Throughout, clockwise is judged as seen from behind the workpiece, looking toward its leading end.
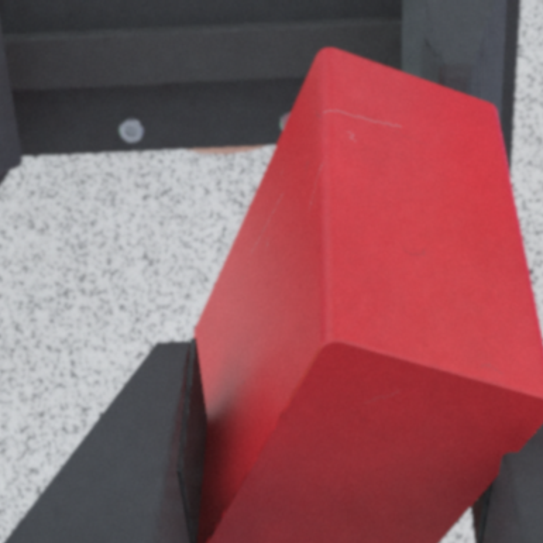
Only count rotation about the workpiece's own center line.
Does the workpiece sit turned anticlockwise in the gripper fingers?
No
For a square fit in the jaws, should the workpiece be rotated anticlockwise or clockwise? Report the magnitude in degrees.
22.9° anticlockwise
